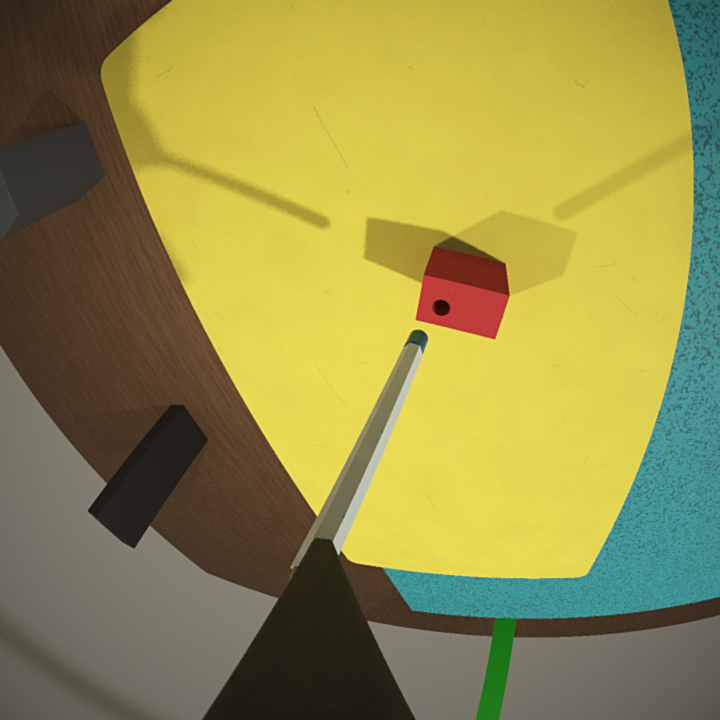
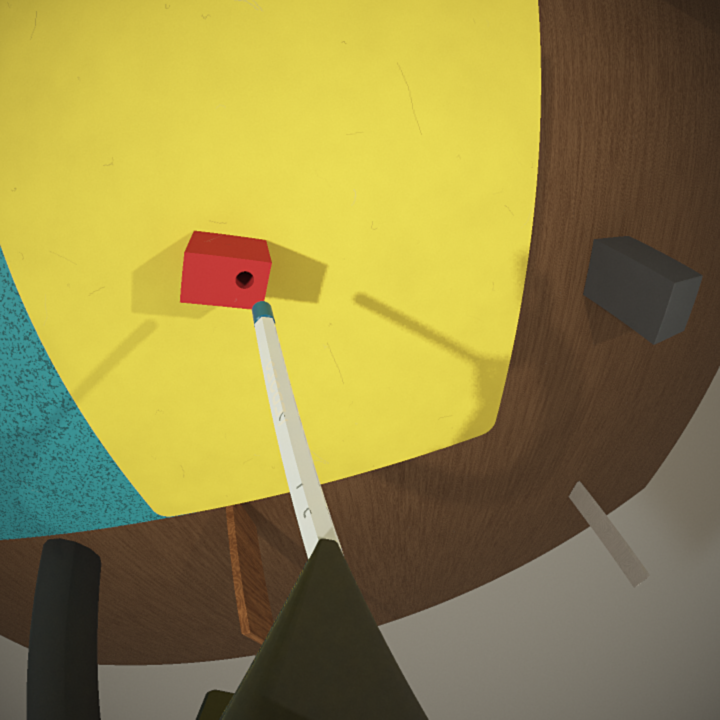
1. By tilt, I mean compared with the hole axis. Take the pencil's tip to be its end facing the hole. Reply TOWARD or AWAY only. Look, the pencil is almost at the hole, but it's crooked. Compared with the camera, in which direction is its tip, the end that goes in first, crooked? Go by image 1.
AWAY
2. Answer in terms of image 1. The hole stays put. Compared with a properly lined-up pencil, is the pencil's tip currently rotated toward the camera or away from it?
The tip is rotated 4.8° away from the camera.
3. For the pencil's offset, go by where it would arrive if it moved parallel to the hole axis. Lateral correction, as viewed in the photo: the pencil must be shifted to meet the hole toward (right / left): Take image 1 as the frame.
Right
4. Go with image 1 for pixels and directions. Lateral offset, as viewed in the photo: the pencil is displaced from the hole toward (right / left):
Left
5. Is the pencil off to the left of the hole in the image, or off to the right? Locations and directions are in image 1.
It's off to the left.
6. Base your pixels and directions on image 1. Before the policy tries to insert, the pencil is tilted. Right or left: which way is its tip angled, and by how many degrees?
Right, 3.4 degrees
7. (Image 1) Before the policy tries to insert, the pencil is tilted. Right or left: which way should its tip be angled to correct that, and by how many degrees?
Left, 3.4 degrees
